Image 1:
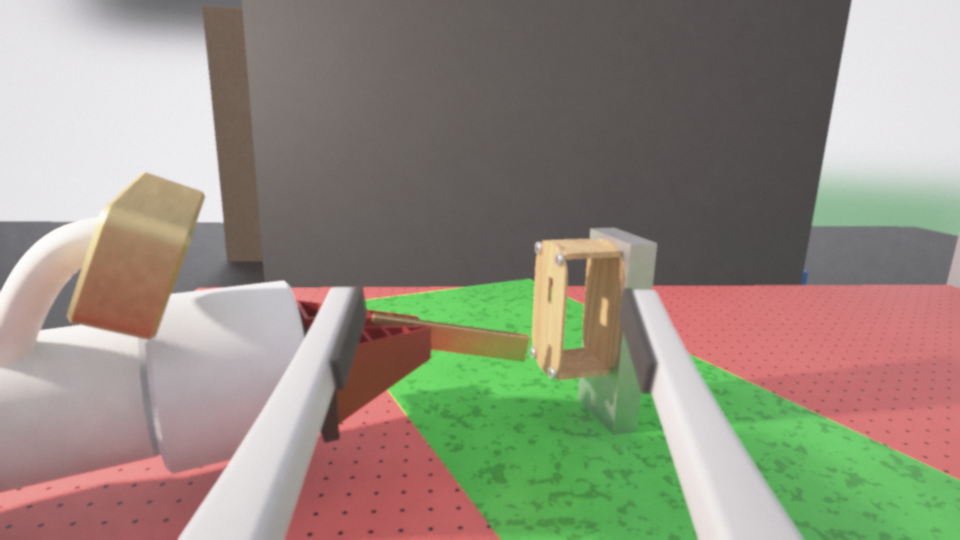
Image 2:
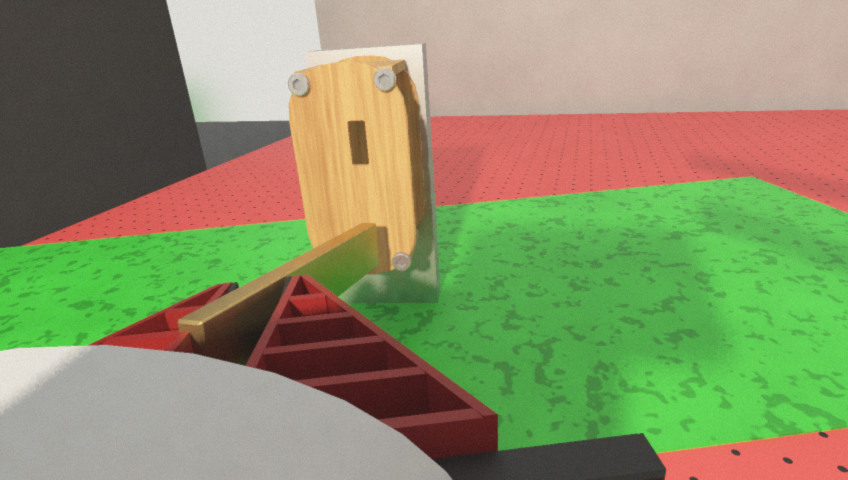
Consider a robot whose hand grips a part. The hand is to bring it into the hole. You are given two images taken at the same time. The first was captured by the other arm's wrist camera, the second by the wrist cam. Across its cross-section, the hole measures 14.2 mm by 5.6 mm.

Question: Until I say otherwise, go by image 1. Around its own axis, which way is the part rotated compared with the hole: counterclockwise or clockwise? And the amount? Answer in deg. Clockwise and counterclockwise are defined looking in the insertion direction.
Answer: 0 degrees

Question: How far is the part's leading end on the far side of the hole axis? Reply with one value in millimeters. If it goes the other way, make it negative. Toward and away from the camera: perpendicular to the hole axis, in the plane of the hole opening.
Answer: 7.4

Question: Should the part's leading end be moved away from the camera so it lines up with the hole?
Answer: No

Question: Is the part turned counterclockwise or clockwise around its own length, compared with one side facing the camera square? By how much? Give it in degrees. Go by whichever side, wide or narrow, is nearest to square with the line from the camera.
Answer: 20 degrees clockwise

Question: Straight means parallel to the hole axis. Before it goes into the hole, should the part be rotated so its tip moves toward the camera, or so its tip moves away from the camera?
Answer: It should be rotated so its tip moves away from the camera.

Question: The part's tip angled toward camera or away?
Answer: toward

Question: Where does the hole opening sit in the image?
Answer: (550, 290)

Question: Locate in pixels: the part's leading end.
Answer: (526, 348)

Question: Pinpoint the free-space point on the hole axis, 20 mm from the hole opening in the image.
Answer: (512, 293)

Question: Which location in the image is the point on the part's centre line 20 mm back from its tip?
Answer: (488, 343)

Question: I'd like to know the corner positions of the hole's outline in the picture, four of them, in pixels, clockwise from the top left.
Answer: (548, 275), (553, 278), (551, 305), (547, 302)

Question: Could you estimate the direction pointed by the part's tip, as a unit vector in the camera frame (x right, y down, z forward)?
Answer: [0.98, 0.15, 0.15]

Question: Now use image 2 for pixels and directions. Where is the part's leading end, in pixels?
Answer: (370, 243)

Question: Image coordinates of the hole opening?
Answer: (358, 143)

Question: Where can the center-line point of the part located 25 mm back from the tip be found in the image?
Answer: (335, 266)

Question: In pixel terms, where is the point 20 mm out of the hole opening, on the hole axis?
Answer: (342, 159)

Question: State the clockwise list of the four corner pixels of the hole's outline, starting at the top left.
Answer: (346, 120), (364, 120), (369, 165), (352, 165)

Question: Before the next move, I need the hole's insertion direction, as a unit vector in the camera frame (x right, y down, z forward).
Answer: [0.10, -0.39, 0.91]

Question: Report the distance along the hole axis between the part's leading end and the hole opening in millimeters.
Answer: 12.6 mm

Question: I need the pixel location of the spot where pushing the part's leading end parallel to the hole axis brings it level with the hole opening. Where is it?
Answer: (377, 228)

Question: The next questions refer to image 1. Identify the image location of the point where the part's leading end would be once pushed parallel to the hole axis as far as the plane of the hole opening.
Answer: (549, 346)

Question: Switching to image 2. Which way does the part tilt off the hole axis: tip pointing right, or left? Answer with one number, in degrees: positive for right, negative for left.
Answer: 10

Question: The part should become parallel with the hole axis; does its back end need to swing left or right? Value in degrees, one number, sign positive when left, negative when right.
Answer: -10
